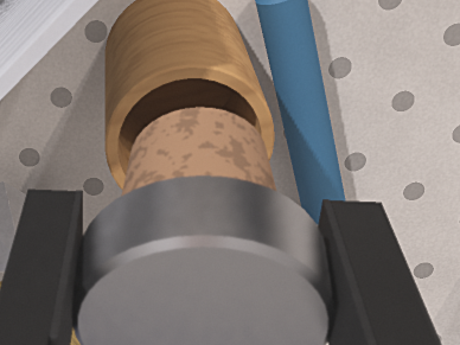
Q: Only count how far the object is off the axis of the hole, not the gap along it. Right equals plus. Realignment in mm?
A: -0.9 mm
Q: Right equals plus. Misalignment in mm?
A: 0.9 mm
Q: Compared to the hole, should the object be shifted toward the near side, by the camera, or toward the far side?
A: Toward the far side, 4.1 mm.
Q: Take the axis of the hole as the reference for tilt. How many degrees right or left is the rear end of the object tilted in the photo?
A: 6° left.
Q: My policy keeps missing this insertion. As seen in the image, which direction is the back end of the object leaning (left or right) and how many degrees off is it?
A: Left, 6 degrees
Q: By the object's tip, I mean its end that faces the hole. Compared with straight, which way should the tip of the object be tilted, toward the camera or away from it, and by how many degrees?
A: Away from the camera, 12°
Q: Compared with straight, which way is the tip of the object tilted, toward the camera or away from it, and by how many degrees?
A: Toward the camera, 12°
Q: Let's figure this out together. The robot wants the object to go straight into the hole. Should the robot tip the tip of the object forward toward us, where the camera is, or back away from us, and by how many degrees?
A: Back away from us, 12 degrees.
